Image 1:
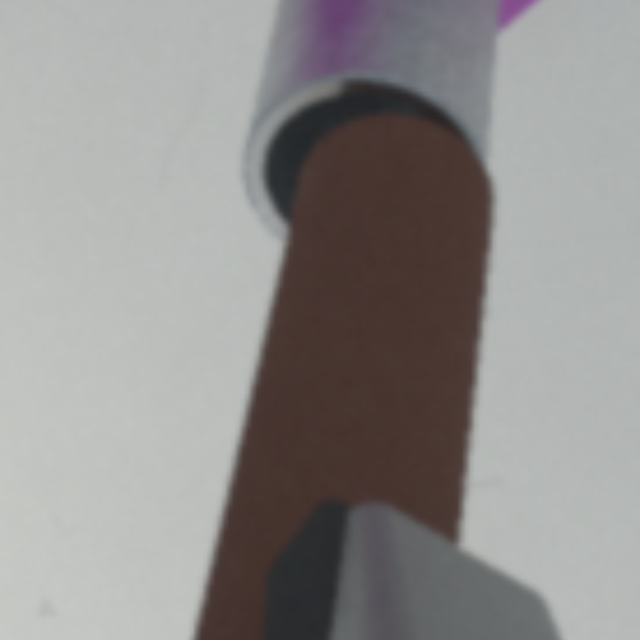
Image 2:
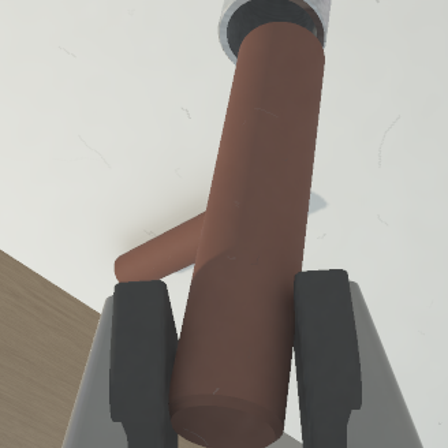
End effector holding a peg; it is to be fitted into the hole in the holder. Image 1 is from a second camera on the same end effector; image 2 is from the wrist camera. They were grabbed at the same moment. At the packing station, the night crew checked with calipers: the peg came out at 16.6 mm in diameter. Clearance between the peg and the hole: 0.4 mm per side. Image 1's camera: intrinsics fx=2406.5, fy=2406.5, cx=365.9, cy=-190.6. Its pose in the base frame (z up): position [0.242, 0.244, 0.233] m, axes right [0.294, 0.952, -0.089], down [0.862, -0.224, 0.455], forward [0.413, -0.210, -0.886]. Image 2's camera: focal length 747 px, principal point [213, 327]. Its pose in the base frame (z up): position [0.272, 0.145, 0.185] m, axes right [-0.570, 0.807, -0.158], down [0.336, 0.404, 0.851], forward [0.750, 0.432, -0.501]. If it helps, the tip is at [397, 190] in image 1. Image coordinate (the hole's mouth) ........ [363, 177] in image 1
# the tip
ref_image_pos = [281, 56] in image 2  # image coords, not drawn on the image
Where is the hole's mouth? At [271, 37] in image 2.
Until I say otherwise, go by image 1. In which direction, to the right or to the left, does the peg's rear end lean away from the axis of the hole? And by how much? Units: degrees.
left, 1°
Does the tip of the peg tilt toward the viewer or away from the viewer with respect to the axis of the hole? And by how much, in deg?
away, 1°
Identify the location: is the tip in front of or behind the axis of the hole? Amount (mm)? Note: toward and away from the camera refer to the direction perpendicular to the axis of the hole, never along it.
in front, 1.0 mm
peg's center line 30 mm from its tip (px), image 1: [358, 425]
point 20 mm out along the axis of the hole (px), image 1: [340, 328]
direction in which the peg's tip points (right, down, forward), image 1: [0.11, -0.43, 0.89]
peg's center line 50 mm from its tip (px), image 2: [249, 261]
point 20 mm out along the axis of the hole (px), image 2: [258, 110]
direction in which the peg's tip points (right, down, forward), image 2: [0.15, -0.84, 0.53]
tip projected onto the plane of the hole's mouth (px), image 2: [283, 47]
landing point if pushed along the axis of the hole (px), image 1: [400, 173]
